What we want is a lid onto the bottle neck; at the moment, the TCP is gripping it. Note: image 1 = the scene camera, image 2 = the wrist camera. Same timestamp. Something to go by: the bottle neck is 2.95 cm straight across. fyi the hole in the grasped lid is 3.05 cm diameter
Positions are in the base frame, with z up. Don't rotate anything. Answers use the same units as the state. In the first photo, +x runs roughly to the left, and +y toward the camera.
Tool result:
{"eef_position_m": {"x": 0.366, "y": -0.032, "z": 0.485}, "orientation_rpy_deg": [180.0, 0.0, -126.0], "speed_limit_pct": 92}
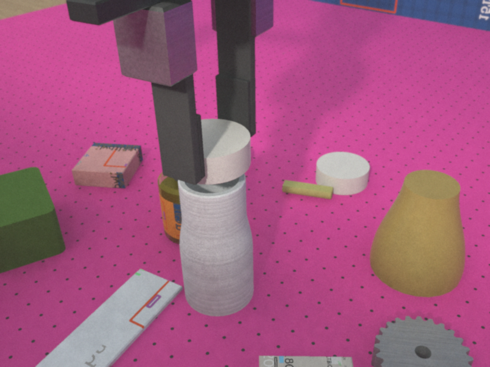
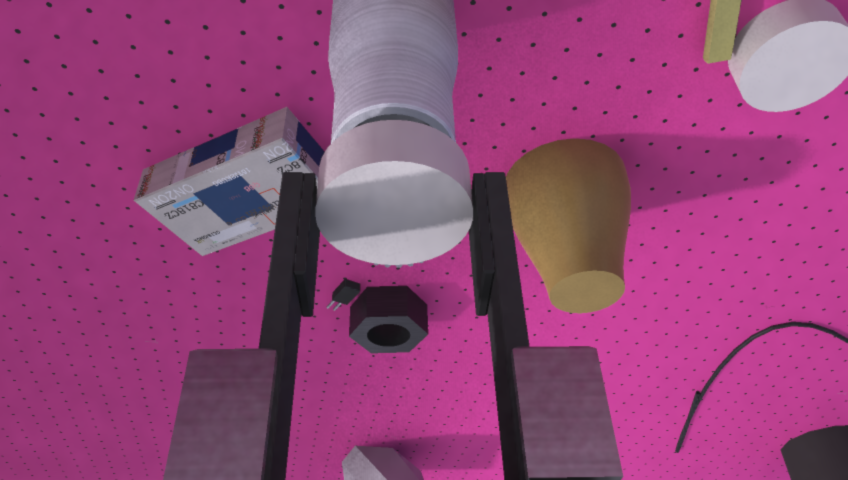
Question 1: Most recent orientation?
[180.0, 0.0, -126.0]

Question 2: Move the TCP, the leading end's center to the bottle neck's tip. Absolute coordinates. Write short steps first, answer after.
Now at {"x": 0.366, "y": -0.032, "z": 0.485}
Move by {"x": 0.000, "y": 0.000, "z": -0.007}
x: 0.366 + 0.000 = 0.366
y: -0.032 + 0.000 = -0.032
z: 0.485 - 0.007 = 0.478
Final answer: {"x": 0.366, "y": -0.032, "z": 0.478}

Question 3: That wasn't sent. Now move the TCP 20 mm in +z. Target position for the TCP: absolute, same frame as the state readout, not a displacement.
{"x": 0.366, "y": -0.032, "z": 0.505}
